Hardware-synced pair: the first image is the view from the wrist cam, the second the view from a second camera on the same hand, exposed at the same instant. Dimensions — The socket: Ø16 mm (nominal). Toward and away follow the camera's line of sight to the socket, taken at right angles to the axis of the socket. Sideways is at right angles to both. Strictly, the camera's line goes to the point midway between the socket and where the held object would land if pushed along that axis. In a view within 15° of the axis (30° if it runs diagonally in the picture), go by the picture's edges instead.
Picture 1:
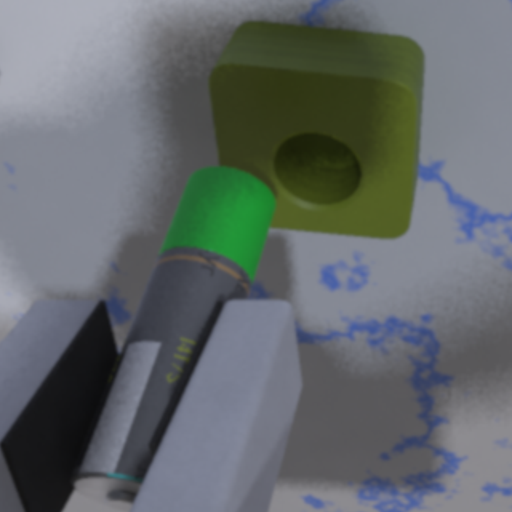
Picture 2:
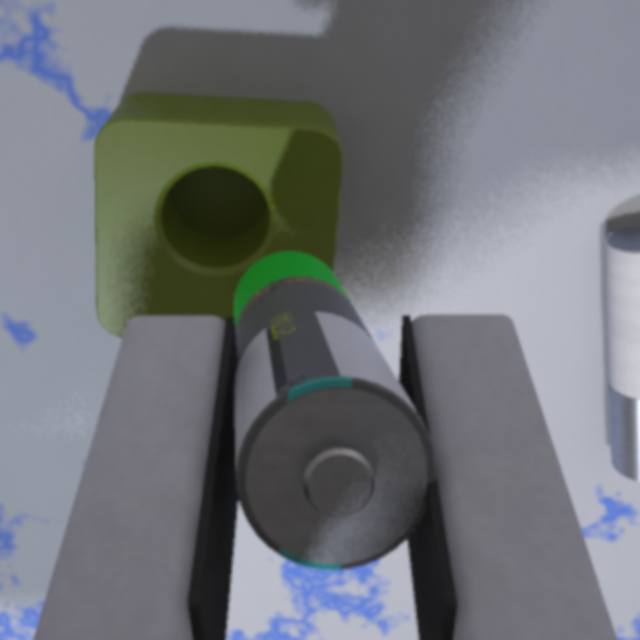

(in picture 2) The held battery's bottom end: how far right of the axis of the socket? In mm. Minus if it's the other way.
10.7

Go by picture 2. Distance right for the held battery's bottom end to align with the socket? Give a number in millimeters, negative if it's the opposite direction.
-10.7

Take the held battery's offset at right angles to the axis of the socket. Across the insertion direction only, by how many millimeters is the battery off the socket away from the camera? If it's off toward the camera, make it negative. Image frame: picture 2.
+5.2 mm

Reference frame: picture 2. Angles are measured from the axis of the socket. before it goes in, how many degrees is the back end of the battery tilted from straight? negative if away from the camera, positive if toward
+13°

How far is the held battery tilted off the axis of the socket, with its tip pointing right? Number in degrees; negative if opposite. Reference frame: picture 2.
-2
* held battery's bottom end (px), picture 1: (232, 194)
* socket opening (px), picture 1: (316, 172)
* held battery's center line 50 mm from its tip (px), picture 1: (127, 496)
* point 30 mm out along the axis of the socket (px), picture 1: (280, 286)
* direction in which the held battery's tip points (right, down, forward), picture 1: [0.10, -0.81, 0.58]
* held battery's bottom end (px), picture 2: (288, 305)
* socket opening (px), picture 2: (215, 220)
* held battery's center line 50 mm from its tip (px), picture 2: (337, 476)
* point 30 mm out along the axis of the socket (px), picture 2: (197, 319)
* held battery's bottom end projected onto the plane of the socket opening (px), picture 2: (286, 257)
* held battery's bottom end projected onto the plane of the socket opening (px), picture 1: (255, 142)
